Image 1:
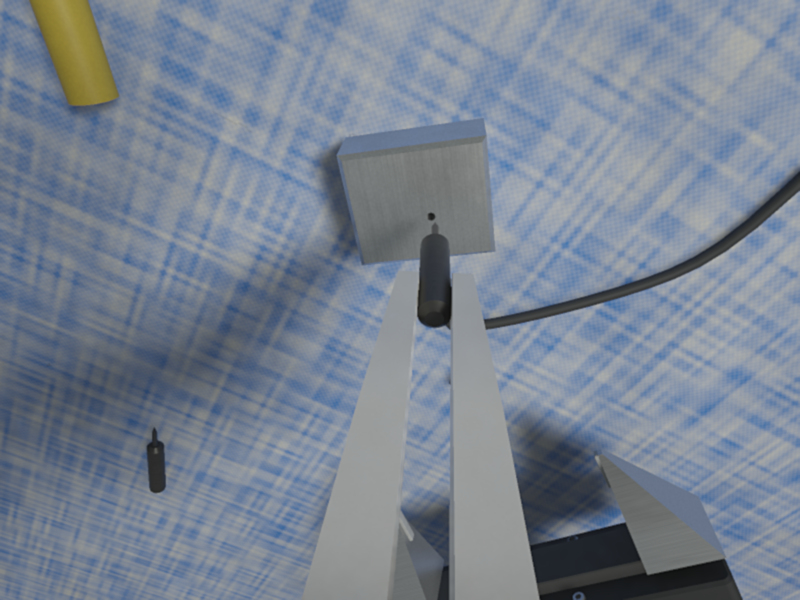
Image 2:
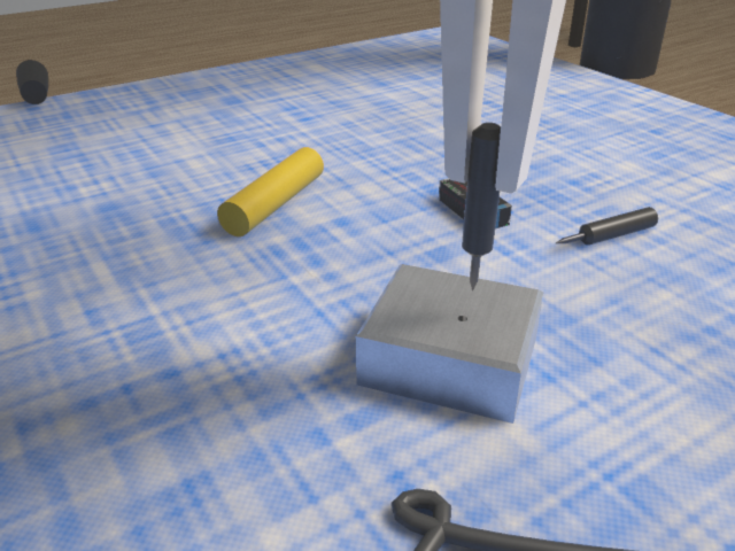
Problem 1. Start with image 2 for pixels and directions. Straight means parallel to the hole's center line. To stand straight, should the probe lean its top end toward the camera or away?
away
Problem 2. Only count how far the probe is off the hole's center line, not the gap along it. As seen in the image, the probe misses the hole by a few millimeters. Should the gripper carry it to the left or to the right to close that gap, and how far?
To the left, 2.3 mm
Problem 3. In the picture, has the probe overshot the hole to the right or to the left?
It has overshot to the right.
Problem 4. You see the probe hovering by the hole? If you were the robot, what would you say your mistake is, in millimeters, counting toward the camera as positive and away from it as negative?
-1.8 mm
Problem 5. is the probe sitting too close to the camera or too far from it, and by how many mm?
too far from the camera, 1.8 mm
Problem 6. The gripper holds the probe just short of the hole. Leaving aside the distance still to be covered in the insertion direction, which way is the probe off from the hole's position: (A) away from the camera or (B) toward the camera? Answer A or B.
A
